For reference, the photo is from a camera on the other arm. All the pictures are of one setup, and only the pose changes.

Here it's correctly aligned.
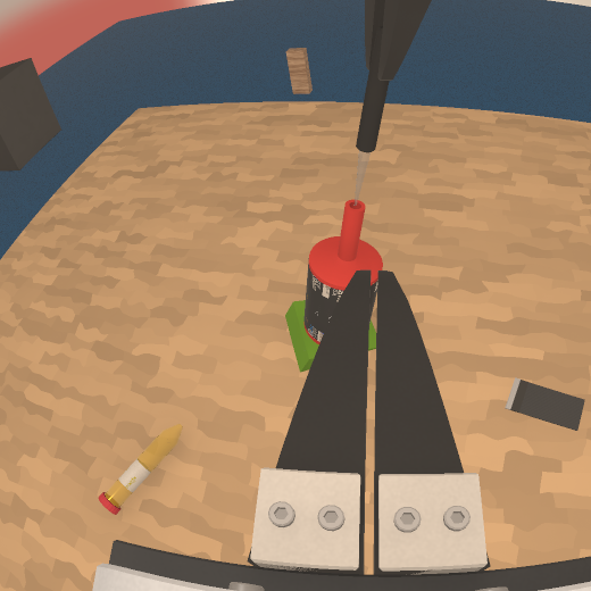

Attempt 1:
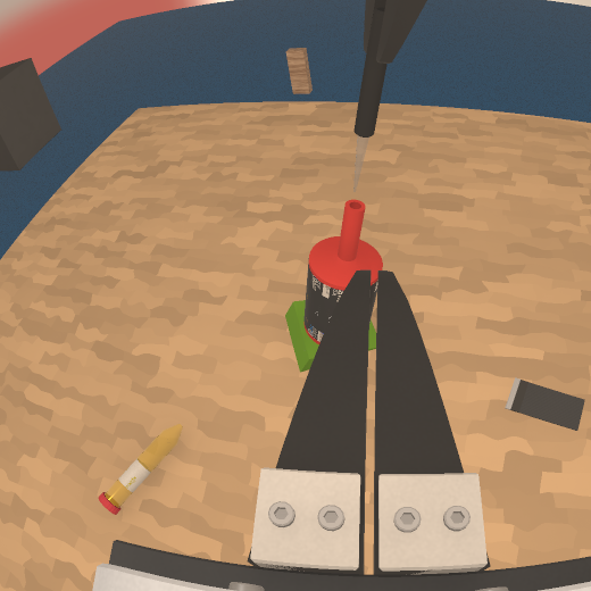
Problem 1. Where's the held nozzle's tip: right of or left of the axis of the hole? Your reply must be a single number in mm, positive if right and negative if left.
-1.8
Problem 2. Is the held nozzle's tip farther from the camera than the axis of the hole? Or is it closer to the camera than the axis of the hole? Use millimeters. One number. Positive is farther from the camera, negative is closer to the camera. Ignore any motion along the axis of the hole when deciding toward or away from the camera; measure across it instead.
-0.1
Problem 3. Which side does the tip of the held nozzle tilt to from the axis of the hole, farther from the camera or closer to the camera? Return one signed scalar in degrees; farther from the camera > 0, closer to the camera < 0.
+2.2
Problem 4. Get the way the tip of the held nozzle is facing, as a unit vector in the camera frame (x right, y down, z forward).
[-0.19, 0.70, 0.69]

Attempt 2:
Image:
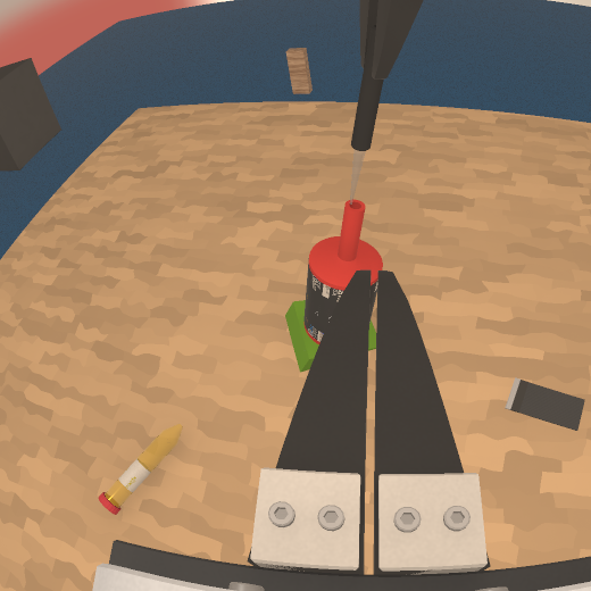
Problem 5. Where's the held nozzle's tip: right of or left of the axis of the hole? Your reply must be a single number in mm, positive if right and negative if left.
-2.7
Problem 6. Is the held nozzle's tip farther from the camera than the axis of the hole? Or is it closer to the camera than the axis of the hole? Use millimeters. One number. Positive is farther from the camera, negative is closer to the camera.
+0.5
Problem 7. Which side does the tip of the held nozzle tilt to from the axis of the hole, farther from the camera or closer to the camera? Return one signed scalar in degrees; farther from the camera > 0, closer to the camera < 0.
0.0
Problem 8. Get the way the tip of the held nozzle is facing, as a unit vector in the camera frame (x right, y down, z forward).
[-0.20, 0.72, 0.66]

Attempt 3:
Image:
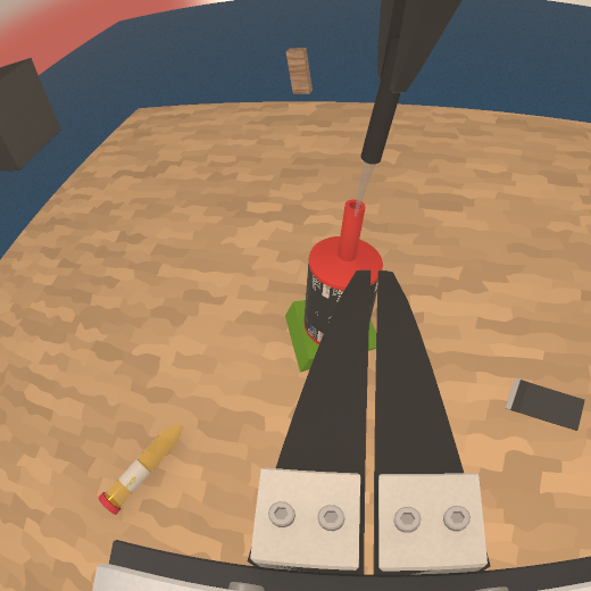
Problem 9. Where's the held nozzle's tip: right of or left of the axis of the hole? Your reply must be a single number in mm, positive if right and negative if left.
+1.0
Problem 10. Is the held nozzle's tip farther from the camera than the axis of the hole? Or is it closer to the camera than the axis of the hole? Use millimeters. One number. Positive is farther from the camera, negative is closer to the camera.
-10.0
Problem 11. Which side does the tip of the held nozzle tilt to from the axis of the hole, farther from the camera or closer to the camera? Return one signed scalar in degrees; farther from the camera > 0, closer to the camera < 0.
+1.4
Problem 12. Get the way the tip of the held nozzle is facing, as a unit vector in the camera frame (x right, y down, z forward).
[-0.26, 0.70, 0.67]

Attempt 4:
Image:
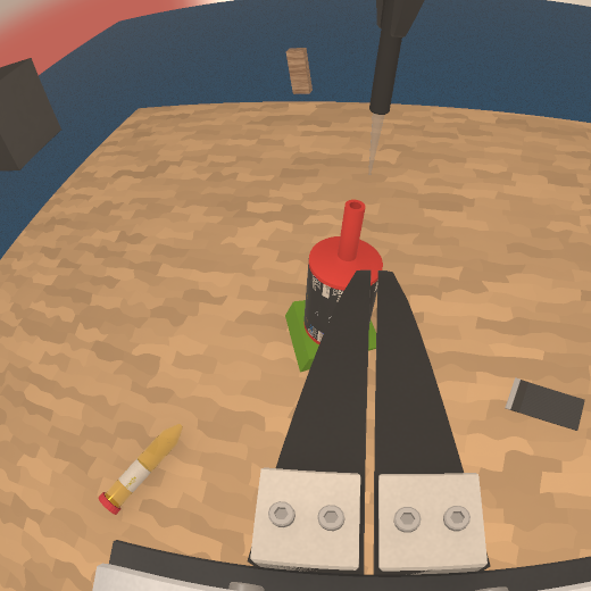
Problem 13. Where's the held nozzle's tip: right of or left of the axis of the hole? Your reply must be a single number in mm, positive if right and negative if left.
+4.9
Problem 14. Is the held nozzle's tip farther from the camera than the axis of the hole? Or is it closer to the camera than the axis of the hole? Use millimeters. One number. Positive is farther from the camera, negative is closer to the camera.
+1.7
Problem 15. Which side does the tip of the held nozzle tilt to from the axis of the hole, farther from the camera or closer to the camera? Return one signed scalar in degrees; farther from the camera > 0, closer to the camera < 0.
-2.8
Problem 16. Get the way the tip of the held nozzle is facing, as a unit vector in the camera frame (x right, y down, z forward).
[-0.16, 0.76, 0.63]

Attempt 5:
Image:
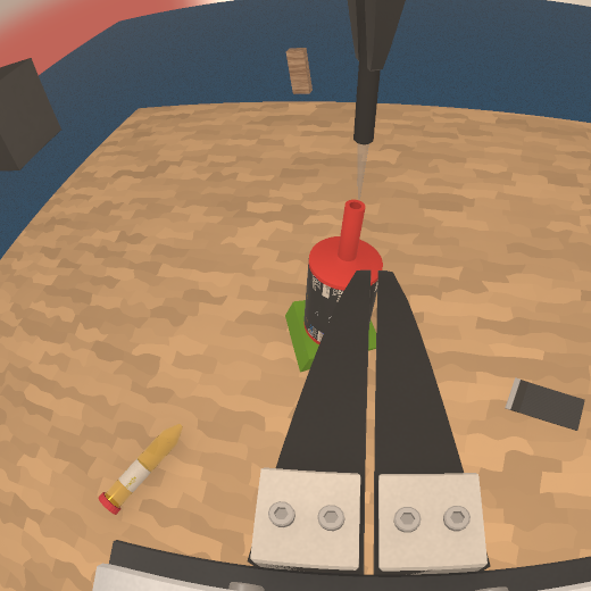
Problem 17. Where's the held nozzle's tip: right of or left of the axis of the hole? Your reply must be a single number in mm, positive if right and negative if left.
+1.4
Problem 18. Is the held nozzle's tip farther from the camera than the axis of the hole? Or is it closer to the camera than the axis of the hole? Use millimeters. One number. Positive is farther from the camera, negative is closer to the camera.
+0.3
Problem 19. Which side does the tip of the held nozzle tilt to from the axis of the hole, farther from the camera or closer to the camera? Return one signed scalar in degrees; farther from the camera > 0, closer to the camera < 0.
+1.0
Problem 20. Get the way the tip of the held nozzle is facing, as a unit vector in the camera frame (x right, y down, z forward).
[-0.12, 0.72, 0.68]

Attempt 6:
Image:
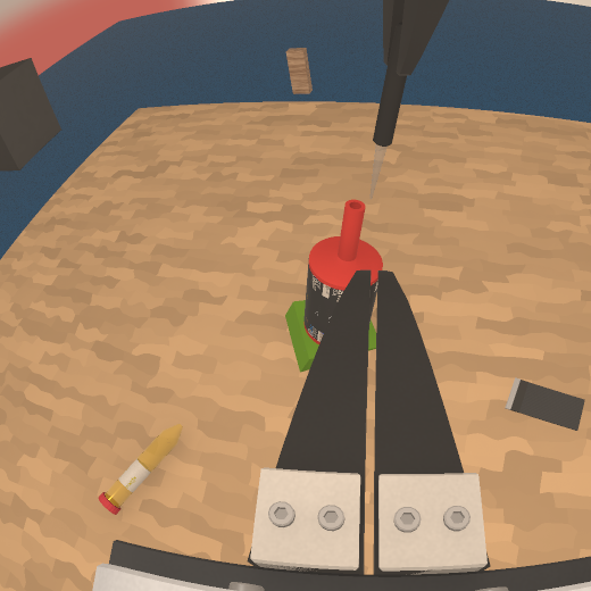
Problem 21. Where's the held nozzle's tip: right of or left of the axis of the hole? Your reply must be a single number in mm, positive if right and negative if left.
+8.2
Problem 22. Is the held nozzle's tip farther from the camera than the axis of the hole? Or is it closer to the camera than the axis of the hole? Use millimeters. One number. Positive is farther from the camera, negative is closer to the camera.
+5.9
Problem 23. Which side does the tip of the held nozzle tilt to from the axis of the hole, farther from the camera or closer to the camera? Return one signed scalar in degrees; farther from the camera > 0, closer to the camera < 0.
0.0
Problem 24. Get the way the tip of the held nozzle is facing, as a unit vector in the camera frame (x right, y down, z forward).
[-0.20, 0.72, 0.66]

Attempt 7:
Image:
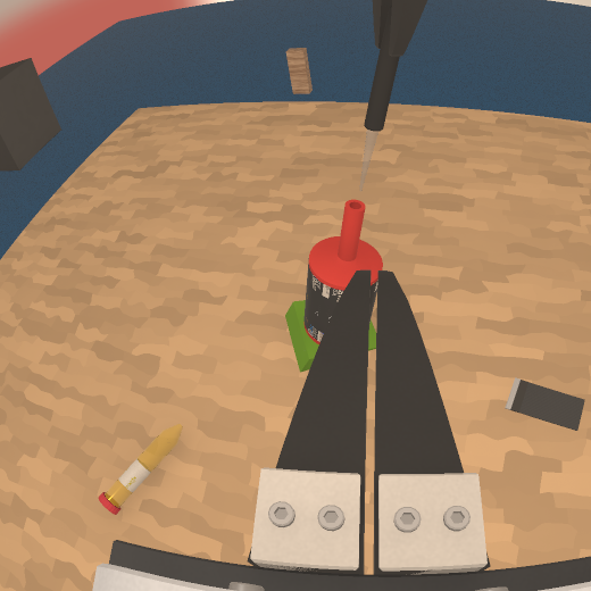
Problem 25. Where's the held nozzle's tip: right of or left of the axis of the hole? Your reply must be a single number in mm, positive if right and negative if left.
+1.5
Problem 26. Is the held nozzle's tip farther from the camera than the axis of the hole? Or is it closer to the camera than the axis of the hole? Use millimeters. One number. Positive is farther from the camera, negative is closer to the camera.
+1.5
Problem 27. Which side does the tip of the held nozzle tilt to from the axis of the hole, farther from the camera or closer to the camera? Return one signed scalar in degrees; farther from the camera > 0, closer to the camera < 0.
-8.7
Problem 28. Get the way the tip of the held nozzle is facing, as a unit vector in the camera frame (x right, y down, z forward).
[-0.22, 0.81, 0.54]
